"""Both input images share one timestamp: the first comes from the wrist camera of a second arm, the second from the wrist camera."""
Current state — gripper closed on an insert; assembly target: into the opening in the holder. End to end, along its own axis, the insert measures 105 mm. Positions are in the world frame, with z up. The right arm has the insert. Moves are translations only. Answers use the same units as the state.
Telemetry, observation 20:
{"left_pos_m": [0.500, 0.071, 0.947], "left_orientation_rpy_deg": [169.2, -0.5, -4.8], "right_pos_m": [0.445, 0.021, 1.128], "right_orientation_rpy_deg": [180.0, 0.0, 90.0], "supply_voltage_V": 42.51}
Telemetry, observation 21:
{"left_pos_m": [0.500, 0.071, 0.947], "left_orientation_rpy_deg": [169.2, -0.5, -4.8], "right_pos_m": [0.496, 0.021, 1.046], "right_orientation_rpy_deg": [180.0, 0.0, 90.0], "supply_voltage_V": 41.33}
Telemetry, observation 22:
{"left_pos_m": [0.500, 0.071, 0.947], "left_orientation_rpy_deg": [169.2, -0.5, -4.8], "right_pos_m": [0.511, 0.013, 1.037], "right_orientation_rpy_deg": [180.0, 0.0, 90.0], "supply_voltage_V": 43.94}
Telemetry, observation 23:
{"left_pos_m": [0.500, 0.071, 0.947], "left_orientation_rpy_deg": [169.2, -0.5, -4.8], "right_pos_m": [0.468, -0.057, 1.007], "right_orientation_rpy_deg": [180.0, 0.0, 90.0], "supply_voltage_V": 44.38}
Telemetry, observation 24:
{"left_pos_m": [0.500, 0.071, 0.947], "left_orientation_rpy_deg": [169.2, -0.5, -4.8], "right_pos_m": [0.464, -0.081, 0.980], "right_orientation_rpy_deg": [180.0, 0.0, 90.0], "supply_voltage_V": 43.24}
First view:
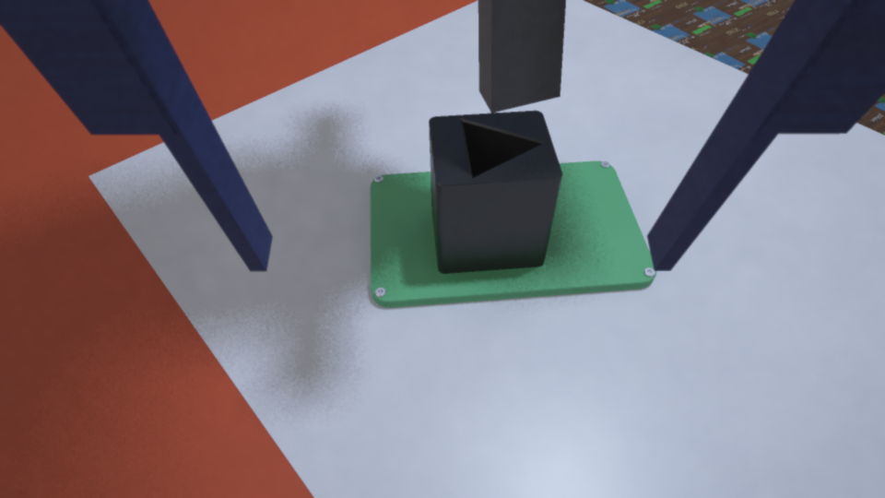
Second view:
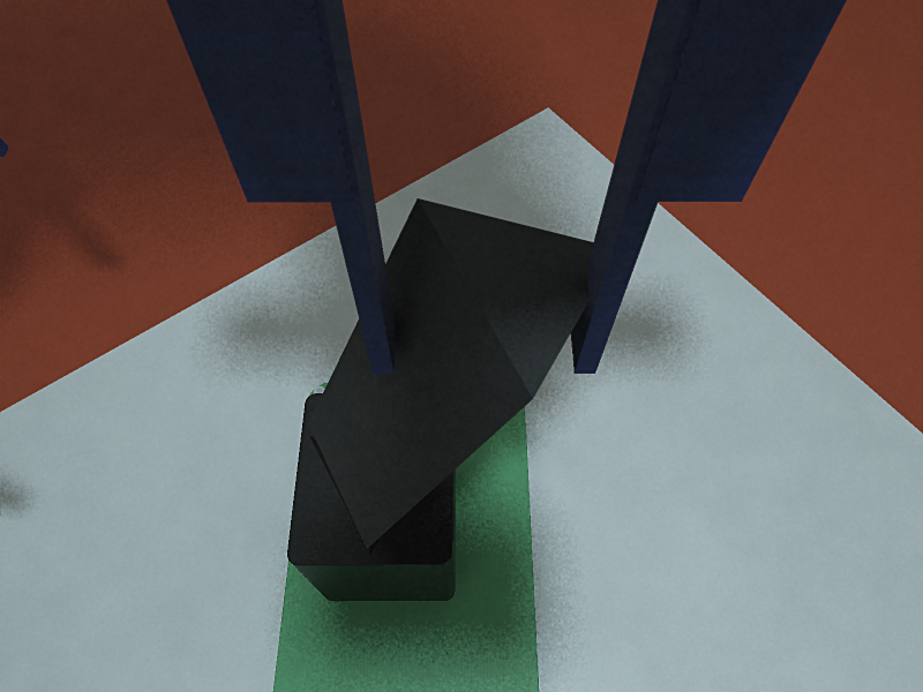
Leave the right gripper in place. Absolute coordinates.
[0.464, -0.081, 0.980]
